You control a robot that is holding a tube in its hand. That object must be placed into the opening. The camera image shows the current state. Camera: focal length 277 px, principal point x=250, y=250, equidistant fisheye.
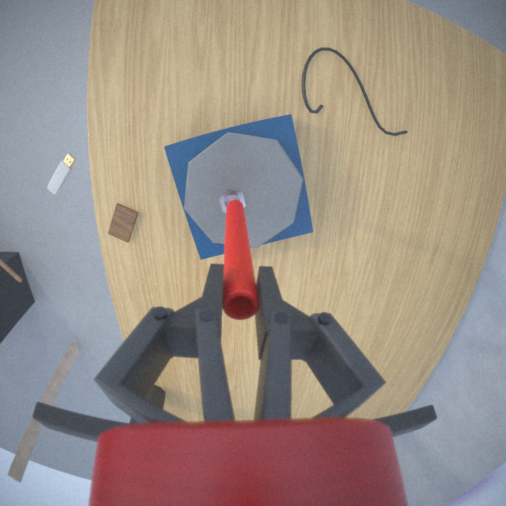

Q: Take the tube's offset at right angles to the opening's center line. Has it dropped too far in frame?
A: No
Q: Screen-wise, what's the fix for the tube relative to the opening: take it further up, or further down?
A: Take it further down on the screen.
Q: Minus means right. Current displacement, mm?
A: -2.0 mm
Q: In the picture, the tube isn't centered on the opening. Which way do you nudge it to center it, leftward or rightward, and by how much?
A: Leftward, 2.0 mm
